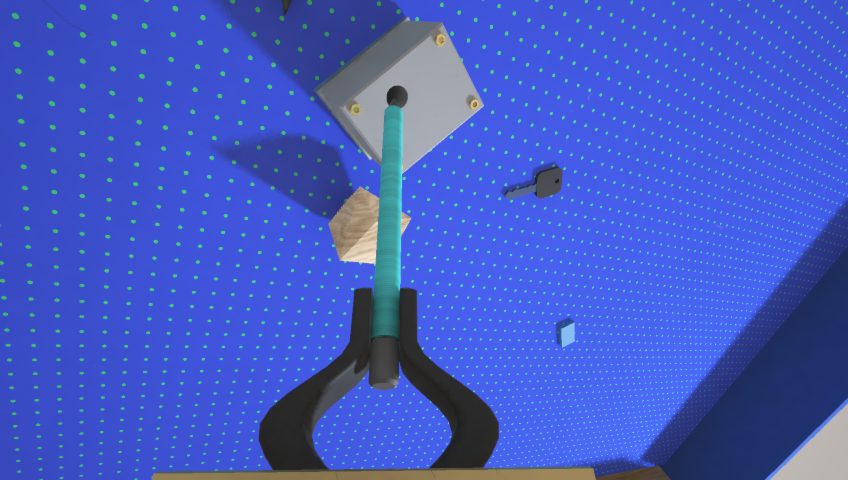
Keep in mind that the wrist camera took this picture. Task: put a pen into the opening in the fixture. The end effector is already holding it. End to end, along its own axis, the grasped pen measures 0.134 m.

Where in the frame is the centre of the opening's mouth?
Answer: (397, 97)
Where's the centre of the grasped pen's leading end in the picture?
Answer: (394, 97)
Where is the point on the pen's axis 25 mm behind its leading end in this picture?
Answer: (392, 132)
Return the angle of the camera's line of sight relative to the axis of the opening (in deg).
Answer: 22.4
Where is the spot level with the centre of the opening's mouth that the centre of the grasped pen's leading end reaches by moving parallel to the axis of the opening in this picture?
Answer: (388, 94)
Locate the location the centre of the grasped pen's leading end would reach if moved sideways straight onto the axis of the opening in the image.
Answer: (403, 100)
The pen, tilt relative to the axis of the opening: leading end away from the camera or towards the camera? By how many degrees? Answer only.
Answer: 8.0° away
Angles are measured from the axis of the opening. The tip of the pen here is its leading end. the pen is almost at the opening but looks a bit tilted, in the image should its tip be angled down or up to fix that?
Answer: its tip should be angled down.
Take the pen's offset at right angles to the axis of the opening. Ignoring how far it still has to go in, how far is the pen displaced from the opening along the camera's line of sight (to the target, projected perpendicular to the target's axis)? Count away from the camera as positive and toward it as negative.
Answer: -4.9 mm
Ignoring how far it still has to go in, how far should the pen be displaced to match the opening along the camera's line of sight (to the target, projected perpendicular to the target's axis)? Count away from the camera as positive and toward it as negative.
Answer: +4.9 mm
